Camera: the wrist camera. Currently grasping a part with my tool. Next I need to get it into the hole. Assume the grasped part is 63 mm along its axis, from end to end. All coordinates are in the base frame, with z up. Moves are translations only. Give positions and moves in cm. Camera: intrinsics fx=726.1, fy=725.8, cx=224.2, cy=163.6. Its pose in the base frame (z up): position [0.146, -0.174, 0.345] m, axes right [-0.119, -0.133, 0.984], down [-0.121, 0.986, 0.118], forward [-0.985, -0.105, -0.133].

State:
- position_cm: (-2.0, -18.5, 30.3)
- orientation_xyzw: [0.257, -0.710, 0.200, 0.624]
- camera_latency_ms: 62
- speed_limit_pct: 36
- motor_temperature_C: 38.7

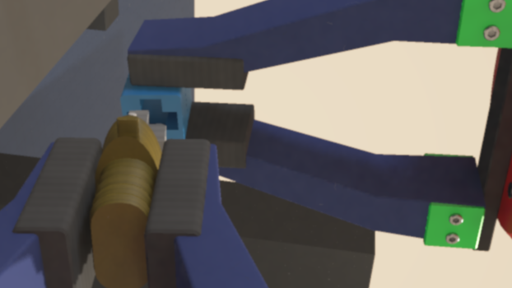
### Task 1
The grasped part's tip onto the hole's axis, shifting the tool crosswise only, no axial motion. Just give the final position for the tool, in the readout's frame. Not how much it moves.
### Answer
(-2.7, -17.8, 30.3)
